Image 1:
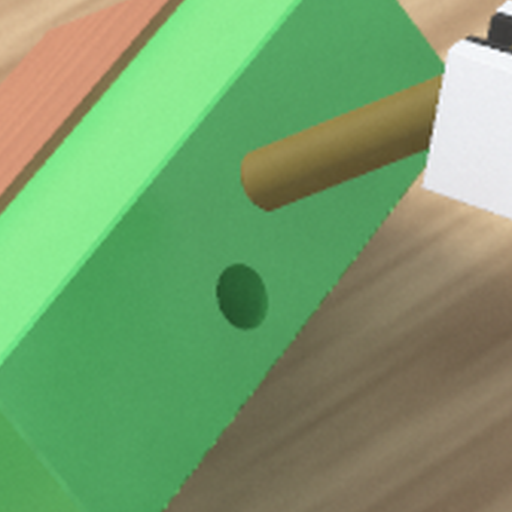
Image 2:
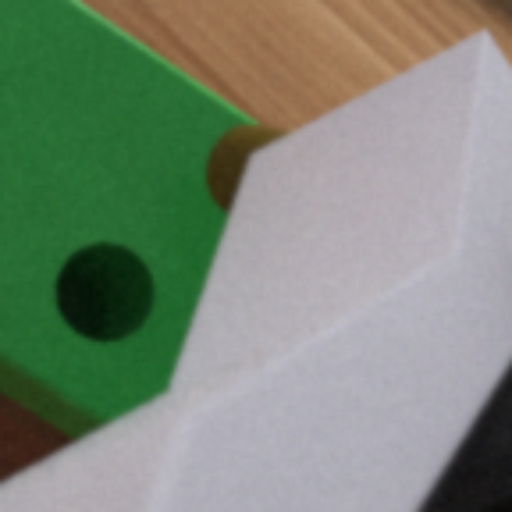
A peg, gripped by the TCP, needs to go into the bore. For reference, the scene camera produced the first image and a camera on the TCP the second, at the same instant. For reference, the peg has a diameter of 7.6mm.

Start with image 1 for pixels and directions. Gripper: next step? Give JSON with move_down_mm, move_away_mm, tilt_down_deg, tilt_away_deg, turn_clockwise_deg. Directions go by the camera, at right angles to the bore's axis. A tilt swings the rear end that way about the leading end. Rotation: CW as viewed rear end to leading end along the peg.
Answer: {"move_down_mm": 12.8, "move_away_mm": 2.9, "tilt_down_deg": 4, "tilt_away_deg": -19, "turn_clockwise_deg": 0}
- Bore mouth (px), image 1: (242, 297)
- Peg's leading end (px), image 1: (254, 184)
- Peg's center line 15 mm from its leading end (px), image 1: (355, 143)
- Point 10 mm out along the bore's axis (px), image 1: (294, 281)
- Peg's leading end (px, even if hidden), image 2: (245, 170)
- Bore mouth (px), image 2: (105, 292)
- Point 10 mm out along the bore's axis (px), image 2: (123, 282)
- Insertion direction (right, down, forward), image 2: [-0.24, 0.08, 0.97]
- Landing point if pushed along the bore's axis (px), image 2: (217, 188)
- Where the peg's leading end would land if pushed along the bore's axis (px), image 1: (195, 202)
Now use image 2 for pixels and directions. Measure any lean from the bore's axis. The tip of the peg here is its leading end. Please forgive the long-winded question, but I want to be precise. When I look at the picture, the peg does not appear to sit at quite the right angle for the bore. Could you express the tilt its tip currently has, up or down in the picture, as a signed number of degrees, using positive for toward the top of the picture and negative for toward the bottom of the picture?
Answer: +14°
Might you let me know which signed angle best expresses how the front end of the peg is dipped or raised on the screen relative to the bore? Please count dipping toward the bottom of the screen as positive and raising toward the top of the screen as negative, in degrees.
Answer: -14°
